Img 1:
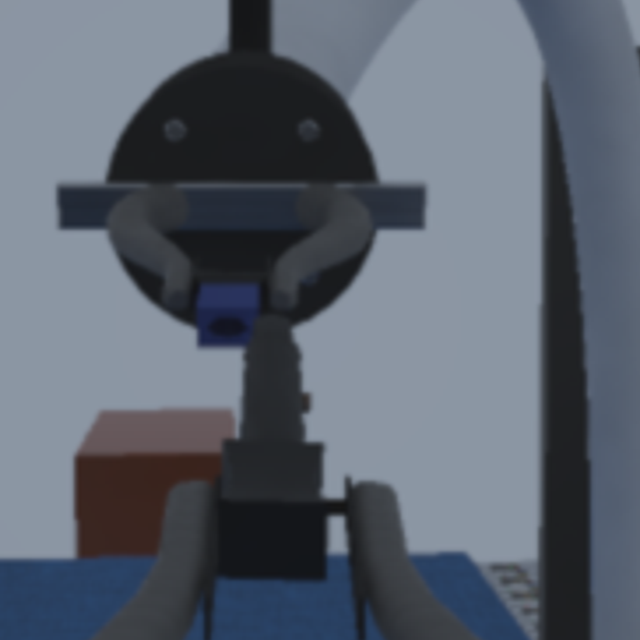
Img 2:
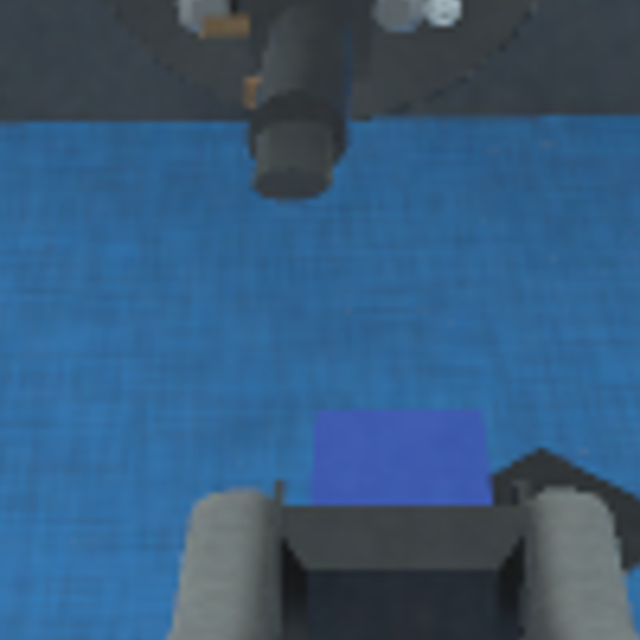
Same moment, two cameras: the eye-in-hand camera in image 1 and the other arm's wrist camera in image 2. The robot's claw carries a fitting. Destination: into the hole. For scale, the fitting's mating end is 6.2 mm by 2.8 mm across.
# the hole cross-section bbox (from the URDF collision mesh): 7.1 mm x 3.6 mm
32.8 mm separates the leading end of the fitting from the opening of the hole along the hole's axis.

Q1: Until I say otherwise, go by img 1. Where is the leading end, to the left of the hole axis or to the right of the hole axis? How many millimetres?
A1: 8 mm right

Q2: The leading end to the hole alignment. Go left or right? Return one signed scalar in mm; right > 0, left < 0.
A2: -8

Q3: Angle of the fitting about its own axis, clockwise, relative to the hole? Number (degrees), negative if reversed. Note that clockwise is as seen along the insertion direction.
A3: +2

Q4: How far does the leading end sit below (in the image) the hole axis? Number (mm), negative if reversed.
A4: -9

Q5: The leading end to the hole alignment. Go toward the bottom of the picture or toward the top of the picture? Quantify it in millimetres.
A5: 9 mm down

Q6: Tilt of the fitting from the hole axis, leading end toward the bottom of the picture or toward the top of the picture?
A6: Up

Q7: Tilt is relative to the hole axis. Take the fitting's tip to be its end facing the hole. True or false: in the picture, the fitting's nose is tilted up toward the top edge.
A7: True

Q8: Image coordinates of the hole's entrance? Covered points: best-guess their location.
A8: (227, 327)

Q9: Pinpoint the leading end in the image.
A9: (272, 323)

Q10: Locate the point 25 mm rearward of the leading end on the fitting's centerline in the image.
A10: (272, 376)

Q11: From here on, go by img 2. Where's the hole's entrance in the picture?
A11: (399, 463)

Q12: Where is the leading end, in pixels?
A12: (291, 184)

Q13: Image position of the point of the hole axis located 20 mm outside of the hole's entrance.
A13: (398, 356)

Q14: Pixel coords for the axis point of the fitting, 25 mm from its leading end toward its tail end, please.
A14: (300, 114)

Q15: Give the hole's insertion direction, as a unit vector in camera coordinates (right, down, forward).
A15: [0.00, 0.29, -0.96]

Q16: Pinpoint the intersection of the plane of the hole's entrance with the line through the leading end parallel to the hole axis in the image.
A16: (274, 331)

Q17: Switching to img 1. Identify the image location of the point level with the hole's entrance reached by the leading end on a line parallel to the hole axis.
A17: (273, 276)

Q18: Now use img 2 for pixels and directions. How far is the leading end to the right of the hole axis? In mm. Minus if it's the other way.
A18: -9

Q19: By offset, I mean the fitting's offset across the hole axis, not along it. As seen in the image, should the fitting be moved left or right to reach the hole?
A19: Right

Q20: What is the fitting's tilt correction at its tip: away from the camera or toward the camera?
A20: The tip needs 3° away from the camera.

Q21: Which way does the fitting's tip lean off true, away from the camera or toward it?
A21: Toward
